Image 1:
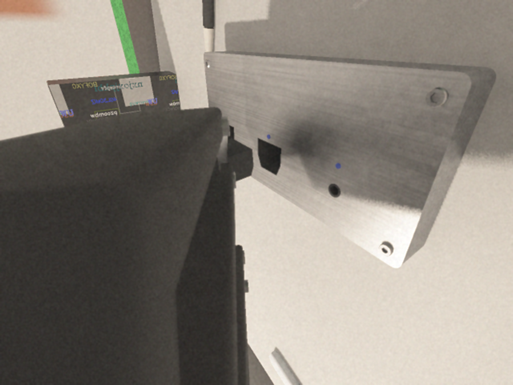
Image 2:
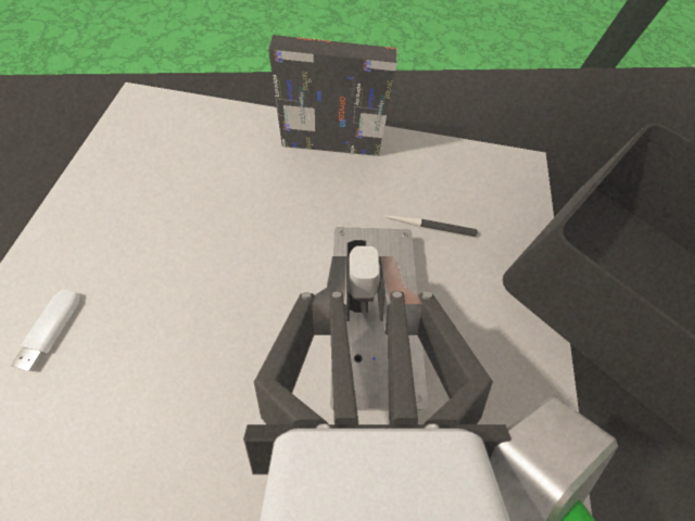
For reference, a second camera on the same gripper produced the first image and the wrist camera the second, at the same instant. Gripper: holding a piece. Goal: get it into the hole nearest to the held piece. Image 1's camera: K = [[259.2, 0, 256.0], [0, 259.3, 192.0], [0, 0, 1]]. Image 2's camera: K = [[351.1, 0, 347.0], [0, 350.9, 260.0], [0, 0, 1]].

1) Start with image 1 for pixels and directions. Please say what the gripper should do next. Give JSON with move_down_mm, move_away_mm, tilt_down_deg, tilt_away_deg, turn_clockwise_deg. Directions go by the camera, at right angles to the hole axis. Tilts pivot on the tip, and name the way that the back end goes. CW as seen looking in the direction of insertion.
{"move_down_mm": 3.3, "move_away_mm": -1.4, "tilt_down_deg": -2, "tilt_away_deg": -3, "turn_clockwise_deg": 0}
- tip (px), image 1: [243, 157]
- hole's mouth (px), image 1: [268, 157]
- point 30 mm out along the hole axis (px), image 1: [211, 175]
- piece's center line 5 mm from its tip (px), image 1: [234, 160]
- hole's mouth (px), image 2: [357, 300]
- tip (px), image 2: [362, 289]
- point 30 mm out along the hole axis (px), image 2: [361, 282]
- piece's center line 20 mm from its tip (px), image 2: [363, 276]
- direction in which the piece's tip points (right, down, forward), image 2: [0.00, 0.48, 0.88]
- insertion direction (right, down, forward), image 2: [-0.06, 0.45, 0.89]
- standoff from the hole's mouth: 12.2 mm
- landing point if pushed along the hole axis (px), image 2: [360, 296]
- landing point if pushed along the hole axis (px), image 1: [265, 151]
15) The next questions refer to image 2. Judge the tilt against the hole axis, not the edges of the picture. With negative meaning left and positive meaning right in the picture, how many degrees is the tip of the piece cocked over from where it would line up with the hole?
3.9°
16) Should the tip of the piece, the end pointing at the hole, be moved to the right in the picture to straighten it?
No
